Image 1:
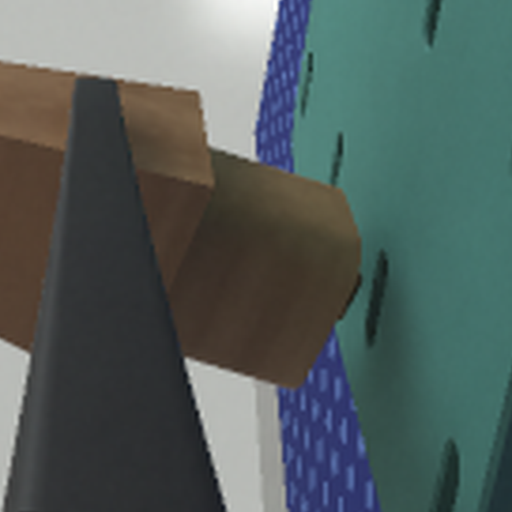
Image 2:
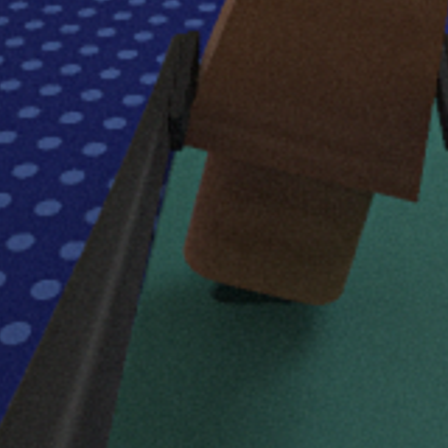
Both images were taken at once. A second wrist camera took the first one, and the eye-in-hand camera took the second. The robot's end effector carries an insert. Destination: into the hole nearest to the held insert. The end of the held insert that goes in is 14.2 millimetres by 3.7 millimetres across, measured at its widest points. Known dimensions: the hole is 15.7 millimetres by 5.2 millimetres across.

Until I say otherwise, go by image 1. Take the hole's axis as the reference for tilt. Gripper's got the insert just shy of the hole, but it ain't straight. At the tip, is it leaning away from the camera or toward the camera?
Away
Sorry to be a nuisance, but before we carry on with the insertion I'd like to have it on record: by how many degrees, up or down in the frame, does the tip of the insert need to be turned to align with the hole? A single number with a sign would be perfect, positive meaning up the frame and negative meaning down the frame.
+10°
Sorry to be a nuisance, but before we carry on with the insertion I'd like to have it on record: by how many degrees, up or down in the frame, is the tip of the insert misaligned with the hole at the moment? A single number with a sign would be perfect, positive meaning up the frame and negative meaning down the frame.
-10°
